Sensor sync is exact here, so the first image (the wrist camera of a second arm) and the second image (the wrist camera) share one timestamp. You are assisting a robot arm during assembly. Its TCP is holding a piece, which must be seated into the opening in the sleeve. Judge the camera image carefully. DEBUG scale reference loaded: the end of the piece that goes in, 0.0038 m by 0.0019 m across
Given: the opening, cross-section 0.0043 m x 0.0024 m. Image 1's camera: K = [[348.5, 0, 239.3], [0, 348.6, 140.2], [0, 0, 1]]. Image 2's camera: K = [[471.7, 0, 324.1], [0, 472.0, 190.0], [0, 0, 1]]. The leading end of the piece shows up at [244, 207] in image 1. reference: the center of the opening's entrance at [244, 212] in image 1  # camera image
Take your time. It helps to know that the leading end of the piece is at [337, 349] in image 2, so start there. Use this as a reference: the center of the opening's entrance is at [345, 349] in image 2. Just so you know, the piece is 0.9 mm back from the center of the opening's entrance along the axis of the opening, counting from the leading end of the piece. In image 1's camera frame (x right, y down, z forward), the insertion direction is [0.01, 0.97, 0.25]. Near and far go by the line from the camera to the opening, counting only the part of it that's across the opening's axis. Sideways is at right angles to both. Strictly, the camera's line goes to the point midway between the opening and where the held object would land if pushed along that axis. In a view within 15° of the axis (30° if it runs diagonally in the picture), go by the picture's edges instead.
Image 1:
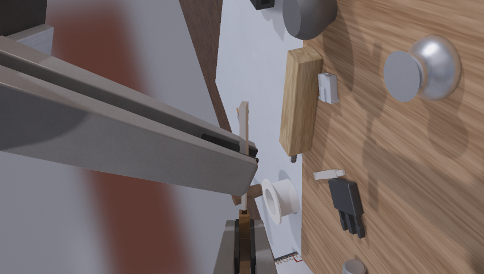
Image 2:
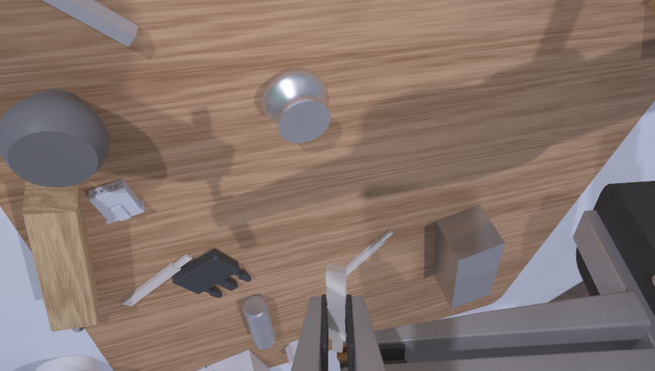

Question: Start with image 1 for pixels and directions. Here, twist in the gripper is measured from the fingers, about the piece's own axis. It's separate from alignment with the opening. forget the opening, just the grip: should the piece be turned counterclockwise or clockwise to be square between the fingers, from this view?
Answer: counterclockwise
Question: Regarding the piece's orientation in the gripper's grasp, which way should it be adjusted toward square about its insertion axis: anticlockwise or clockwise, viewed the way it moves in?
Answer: Anticlockwise
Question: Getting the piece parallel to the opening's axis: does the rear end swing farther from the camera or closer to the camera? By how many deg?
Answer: Farther, 13 degrees
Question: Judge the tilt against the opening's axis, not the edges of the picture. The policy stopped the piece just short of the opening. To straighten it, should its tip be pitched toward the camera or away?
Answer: Its tip should be pitched toward the camera.
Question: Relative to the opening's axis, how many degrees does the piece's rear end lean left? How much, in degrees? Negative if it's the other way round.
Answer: 0
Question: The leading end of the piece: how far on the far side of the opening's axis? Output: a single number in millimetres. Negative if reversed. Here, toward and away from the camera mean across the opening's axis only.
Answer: 2.6
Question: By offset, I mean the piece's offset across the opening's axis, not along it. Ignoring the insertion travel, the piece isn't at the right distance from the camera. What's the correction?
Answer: Bring it closer to the camera.
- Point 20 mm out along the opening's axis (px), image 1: [244, 170]
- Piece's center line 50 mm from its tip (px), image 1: [243, 106]
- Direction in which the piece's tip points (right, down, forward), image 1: [0.01, 0.89, 0.47]
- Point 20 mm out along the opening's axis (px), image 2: [332, 323]
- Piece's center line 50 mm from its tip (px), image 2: [336, 270]
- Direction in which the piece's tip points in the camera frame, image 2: [0.03, 0.71, 0.70]
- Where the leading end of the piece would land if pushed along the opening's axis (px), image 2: [338, 350]
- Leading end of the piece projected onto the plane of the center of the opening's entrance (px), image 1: [244, 209]
